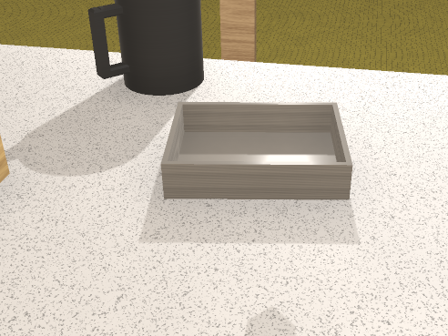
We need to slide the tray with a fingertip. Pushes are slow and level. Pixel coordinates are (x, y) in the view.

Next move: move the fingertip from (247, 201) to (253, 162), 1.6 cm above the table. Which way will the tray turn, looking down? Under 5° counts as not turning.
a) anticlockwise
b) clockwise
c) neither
c
